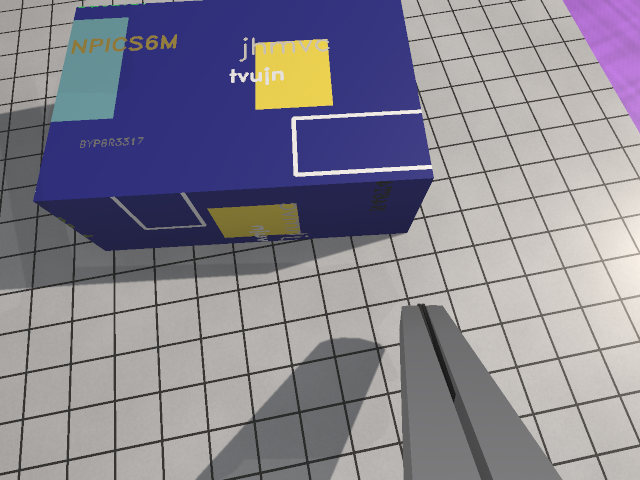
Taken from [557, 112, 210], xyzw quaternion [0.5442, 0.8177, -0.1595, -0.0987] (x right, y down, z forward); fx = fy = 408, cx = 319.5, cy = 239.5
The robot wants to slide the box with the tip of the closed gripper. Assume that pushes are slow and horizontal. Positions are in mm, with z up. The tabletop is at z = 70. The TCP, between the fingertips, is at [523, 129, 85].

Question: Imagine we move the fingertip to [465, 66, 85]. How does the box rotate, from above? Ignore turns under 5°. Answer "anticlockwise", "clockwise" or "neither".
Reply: anticlockwise

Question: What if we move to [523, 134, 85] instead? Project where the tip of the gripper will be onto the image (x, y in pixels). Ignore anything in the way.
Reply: [435, 320]

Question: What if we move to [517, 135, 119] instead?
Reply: [483, 270]

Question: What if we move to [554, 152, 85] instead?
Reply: [464, 452]
